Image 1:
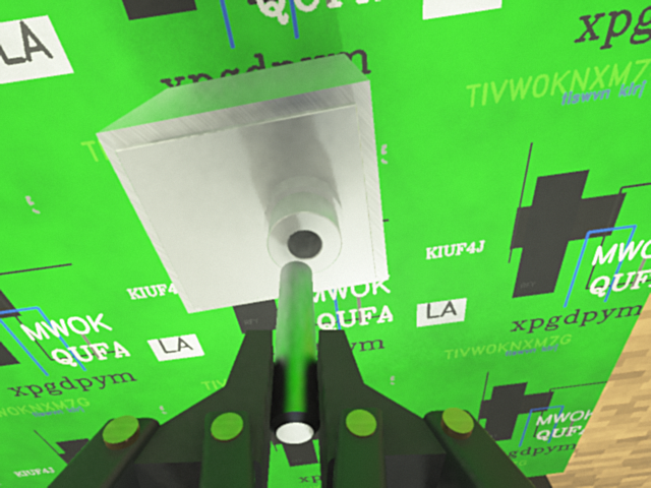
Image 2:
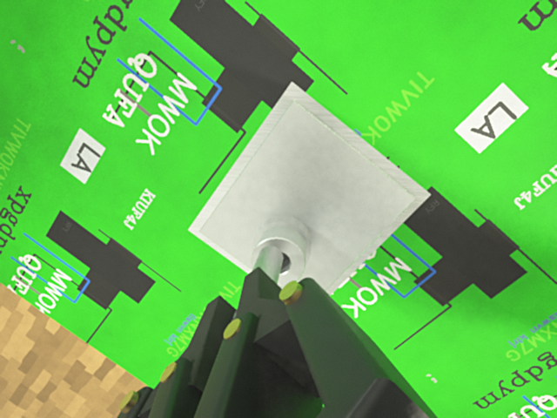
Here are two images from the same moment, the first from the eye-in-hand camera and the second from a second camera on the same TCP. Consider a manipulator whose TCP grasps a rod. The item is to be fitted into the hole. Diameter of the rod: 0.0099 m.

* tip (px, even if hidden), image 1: (296, 271)
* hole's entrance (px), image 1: (304, 245)
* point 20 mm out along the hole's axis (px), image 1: (305, 286)
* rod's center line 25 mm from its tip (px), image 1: (295, 331)
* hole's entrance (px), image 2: (277, 263)
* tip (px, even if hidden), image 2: (271, 255)
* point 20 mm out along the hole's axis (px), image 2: (271, 288)
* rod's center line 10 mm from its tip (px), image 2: (267, 267)
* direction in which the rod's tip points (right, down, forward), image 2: [0.12, -0.32, 0.94]
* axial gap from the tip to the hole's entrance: 5 mm
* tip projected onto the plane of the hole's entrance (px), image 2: (273, 249)
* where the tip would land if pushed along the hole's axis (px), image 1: (296, 261)

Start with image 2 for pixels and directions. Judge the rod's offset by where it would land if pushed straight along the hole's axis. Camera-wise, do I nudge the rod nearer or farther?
farther

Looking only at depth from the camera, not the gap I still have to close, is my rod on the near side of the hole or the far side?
It's on the near side.

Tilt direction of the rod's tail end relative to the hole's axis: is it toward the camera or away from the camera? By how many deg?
0°

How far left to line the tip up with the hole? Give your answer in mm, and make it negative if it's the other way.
-3
